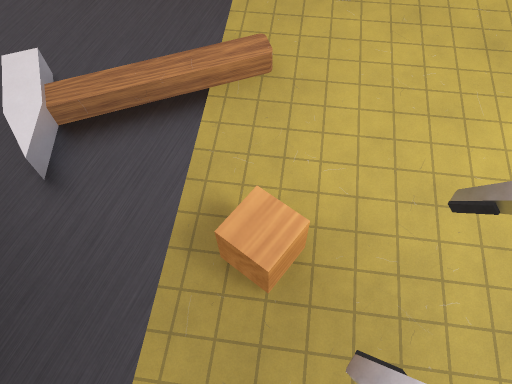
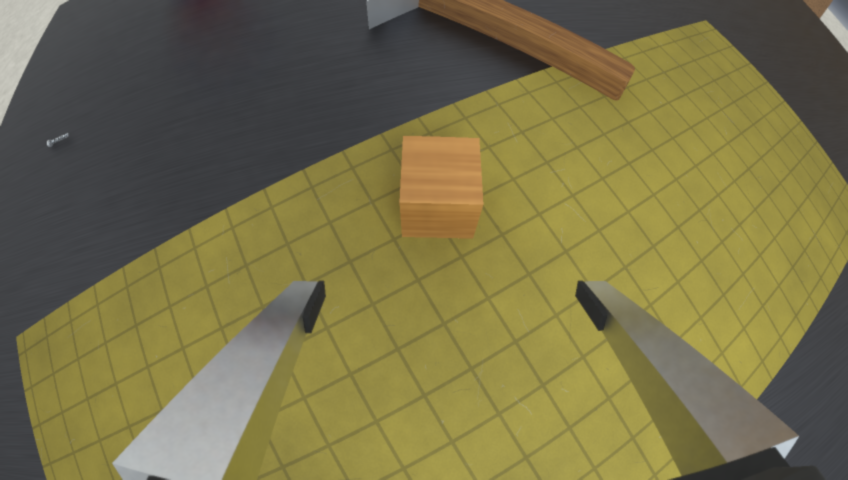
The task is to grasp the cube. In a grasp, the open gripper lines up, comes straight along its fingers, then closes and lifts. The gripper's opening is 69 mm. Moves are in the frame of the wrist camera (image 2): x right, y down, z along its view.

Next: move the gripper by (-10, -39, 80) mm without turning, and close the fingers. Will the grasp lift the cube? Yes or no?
Yes

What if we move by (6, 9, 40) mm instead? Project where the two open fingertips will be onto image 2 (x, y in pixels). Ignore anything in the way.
(367, 300) and (553, 299)

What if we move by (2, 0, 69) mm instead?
(366, 270) and (524, 270)
